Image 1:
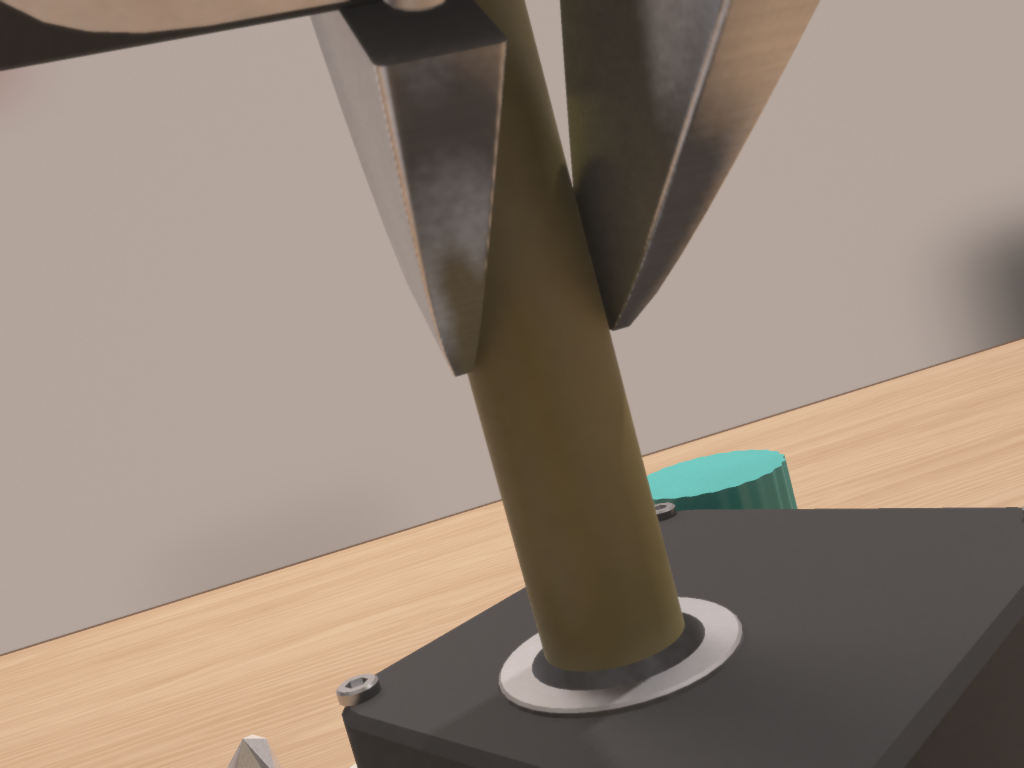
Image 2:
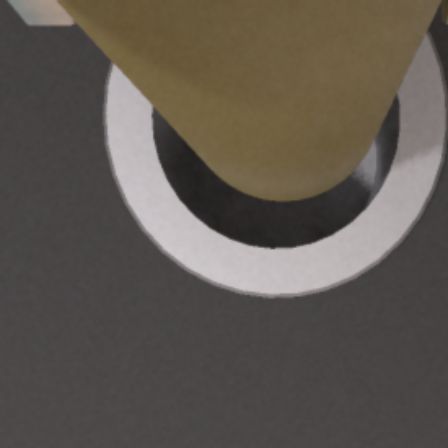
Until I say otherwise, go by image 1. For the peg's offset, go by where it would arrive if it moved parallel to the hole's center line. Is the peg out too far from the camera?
No

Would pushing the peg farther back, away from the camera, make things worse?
No
